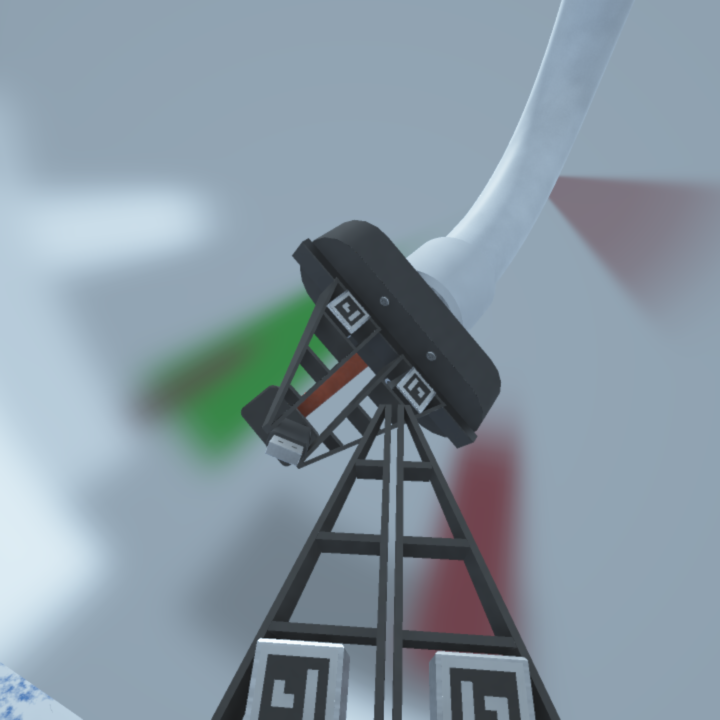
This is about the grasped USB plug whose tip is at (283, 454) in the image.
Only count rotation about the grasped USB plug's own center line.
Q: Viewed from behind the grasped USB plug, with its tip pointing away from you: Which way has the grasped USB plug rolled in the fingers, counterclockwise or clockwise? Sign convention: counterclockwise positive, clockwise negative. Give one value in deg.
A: -26.3
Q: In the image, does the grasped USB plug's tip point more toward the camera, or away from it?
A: Toward
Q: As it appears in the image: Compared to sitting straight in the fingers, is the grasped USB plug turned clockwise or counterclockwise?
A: Counterclockwise
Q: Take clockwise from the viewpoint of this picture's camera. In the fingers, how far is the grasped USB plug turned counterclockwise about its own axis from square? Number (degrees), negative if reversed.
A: 26.3
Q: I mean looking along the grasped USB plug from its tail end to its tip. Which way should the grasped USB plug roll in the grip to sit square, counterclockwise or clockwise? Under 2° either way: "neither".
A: Counterclockwise
